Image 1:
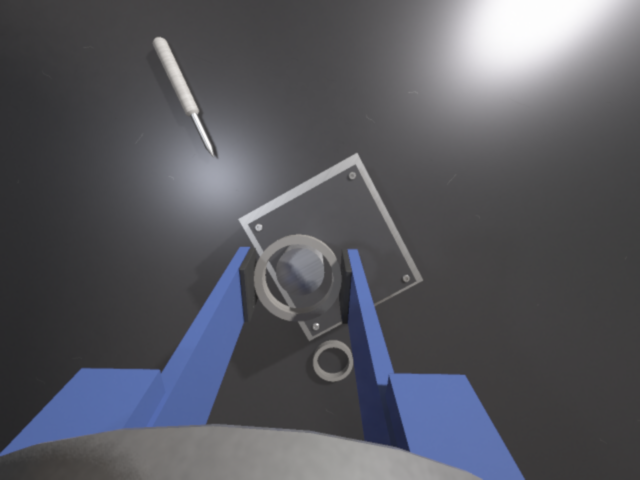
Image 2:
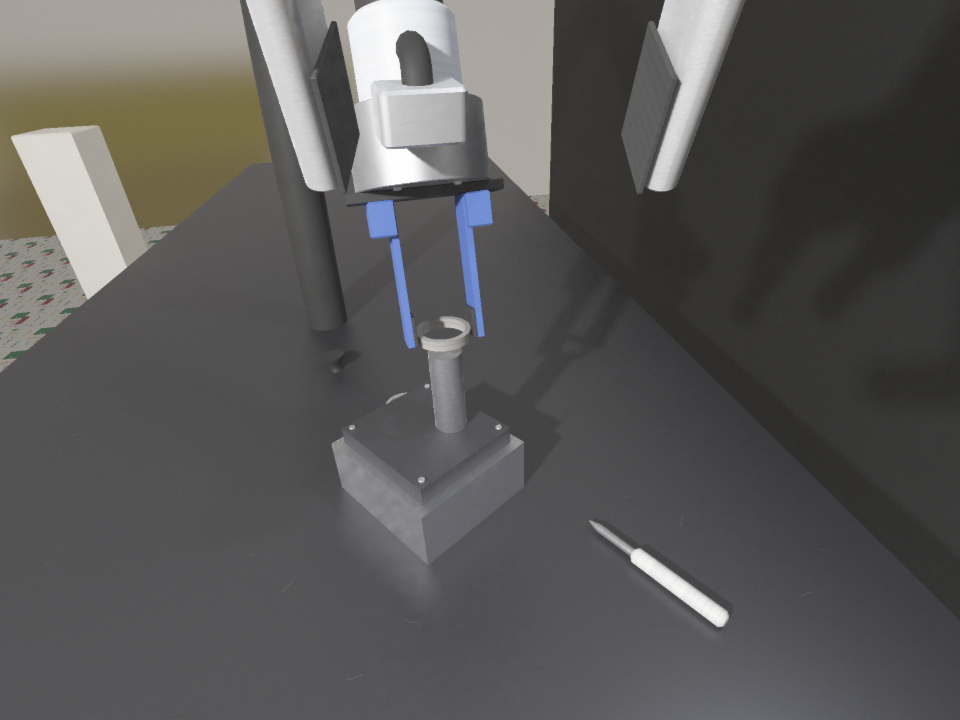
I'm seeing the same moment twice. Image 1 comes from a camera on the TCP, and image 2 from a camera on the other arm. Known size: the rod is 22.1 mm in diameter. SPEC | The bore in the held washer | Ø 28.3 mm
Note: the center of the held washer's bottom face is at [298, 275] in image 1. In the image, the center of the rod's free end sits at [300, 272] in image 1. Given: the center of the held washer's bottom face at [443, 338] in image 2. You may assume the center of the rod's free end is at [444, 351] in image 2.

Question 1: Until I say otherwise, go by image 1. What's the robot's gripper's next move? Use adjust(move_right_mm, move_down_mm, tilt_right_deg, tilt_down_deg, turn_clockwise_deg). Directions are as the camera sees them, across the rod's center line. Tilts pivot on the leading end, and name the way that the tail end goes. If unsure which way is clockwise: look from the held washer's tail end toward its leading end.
adjust(-0.1, 0.7, 0, 0, 0)
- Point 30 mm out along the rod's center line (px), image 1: [295, 290]
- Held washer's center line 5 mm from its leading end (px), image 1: [298, 278]
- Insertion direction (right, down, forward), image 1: [-0.01, -0.11, 0.99]
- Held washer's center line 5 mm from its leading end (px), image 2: [443, 331]
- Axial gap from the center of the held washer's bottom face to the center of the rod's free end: 0.010 m
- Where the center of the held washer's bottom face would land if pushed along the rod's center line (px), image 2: [444, 351]
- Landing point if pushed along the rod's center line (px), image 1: [300, 270]
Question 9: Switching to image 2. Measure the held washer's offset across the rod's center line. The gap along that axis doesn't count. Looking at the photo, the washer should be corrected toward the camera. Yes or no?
No
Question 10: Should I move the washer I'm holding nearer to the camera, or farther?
I should move it farther.
